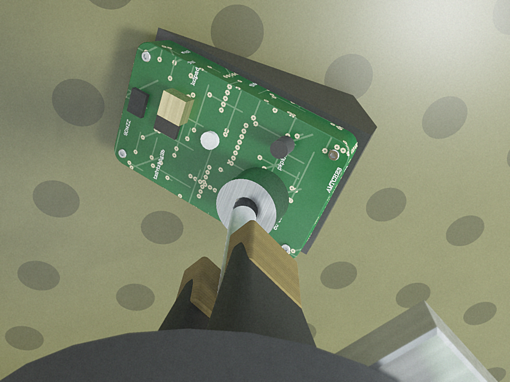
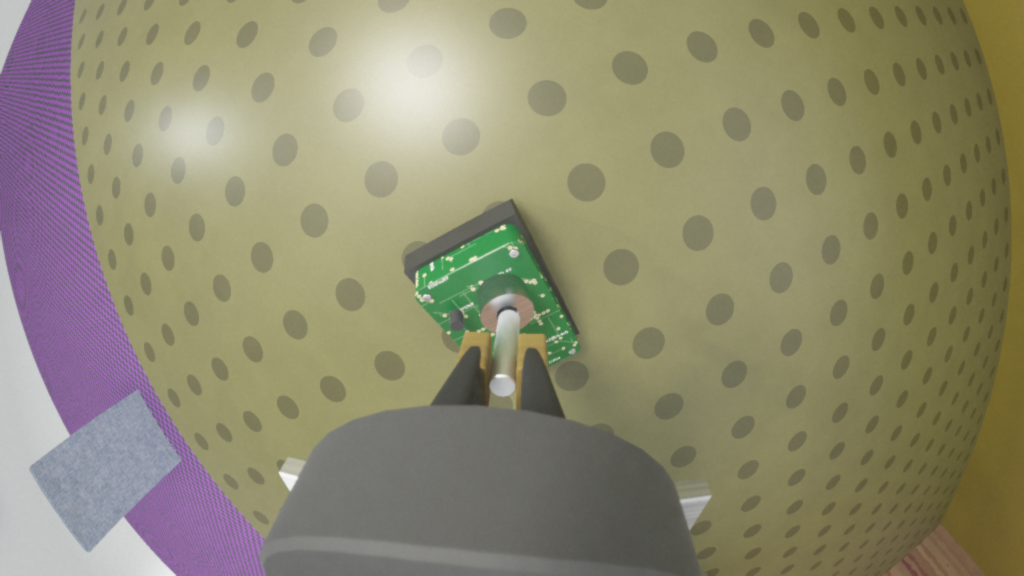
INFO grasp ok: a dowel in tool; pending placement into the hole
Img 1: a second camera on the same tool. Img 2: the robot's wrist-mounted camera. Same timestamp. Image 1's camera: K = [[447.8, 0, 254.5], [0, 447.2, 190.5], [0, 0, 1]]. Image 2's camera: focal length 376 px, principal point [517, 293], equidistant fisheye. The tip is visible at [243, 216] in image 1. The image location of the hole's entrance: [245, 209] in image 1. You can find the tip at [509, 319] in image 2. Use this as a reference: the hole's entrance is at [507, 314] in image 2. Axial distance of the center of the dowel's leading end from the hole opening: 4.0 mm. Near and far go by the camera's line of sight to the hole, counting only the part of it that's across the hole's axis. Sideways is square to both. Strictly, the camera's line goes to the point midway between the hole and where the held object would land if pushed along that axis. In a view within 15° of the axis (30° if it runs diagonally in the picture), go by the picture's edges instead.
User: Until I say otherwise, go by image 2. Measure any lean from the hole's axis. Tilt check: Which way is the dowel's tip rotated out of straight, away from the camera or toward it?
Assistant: The tip is rotated 19° away from the camera.

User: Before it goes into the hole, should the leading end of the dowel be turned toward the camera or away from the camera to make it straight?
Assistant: toward

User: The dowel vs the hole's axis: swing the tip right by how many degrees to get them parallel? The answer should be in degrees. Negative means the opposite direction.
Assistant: -10

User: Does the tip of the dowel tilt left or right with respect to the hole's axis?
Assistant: right

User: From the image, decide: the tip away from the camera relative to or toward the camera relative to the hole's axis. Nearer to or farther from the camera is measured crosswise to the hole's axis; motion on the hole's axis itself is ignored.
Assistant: toward
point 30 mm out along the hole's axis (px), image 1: [206, 246]
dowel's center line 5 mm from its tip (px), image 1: [242, 223]
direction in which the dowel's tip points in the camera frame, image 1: [0.03, -0.42, 0.91]
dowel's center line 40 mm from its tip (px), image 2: [503, 375]
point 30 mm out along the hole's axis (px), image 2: [521, 368]
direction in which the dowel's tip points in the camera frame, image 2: [0.03, -0.42, 0.91]
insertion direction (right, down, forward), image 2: [-0.20, -0.65, 0.73]
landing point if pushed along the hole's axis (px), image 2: [507, 312]
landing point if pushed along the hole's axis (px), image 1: [247, 212]
